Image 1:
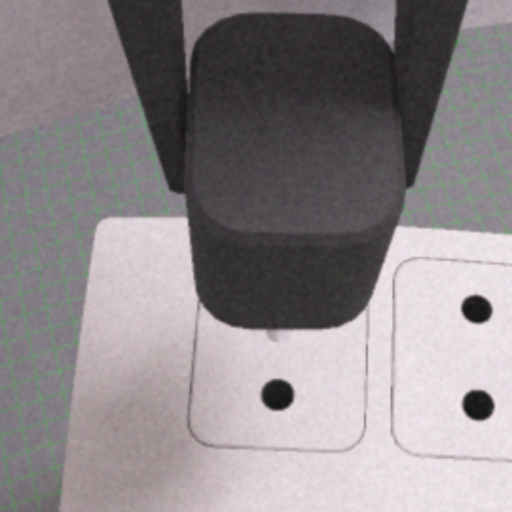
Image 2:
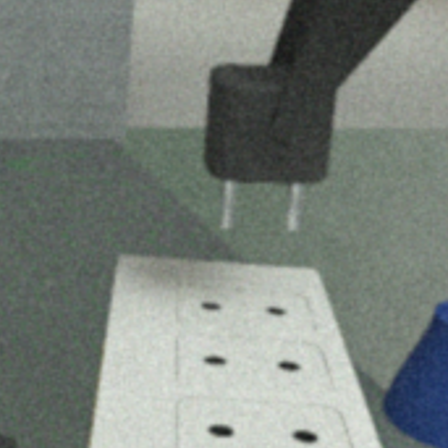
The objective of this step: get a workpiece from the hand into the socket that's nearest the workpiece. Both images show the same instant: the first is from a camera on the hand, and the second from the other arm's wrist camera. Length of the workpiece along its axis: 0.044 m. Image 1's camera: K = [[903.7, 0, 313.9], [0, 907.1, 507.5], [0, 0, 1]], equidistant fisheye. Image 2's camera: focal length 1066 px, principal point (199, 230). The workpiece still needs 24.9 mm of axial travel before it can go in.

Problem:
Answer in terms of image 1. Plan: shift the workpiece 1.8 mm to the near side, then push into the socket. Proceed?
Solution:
Not yet. Tilt the workpiece's back end 4° left, pivoting on its tip. Turn it 4° clockwise, as seen from its back end. Then make that move, and guide it straight in.
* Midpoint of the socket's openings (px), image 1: (280, 345)
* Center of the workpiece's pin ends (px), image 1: (278, 274)
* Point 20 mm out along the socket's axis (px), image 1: (278, 298)
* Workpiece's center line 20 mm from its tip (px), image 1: (284, 213)
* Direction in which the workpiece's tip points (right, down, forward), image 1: [-0.08, 0.18, 0.98]
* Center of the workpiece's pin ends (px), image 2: (259, 227)
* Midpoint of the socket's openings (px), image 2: (243, 308)
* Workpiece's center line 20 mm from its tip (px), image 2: (265, 160)
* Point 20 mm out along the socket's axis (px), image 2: (250, 243)
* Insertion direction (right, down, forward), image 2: [-0.09, 0.95, 0.31]
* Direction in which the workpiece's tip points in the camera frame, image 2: [-0.06, 0.92, 0.38]
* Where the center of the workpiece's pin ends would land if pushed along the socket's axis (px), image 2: (249, 309)
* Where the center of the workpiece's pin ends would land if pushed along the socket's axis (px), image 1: (281, 336)
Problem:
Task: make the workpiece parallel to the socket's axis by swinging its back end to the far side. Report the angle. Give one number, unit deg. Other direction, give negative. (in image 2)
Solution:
+4
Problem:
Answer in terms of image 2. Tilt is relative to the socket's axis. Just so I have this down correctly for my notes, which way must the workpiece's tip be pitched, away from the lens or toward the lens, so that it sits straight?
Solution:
Toward
